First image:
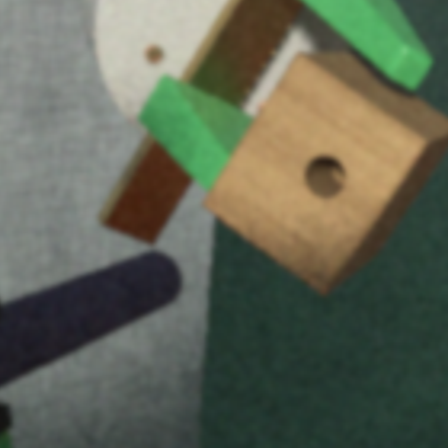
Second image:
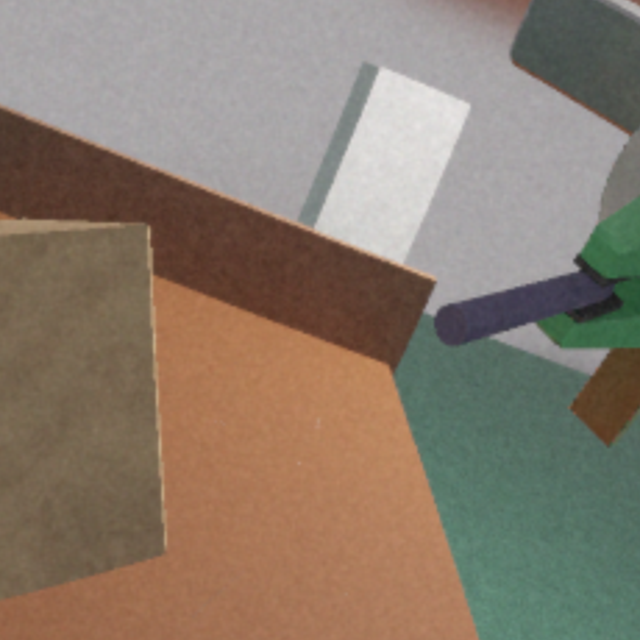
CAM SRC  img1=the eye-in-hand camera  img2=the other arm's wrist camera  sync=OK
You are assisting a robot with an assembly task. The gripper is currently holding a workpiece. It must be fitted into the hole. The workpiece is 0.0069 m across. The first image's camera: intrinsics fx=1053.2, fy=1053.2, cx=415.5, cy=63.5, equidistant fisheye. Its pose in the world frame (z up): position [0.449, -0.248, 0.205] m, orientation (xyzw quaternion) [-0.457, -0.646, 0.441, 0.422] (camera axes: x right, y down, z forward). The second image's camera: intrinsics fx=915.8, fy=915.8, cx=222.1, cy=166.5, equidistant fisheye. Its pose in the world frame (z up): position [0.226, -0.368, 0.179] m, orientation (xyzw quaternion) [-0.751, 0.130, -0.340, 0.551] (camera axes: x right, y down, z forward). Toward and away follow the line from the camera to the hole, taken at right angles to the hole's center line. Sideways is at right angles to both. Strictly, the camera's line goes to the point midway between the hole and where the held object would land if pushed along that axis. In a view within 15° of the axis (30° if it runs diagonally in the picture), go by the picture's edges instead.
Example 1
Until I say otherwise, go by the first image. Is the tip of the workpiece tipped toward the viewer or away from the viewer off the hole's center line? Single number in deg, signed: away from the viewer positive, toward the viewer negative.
1

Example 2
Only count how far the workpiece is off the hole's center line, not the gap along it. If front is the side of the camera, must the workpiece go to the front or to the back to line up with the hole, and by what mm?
To the front, 4.3 mm.
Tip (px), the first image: [155, 279]
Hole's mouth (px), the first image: [325, 176]
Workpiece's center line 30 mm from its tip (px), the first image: [23, 335]
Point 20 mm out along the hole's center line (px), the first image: [290, 189]
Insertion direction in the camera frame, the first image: [0.19, 0.00, 0.98]
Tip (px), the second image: [450, 325]
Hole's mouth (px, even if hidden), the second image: [80, 355]
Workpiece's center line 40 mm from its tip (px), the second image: [579, 288]
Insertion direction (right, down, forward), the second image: [-0.80, 0.03, -0.60]
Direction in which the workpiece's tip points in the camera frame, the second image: [-0.80, 0.05, -0.60]
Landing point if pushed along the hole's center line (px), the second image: [78, 404]
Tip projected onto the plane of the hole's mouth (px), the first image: [312, 207]

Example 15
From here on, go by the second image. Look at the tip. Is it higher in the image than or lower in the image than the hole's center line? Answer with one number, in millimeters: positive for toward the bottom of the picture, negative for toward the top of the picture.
5.4

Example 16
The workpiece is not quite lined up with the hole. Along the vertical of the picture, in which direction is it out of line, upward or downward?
Downward
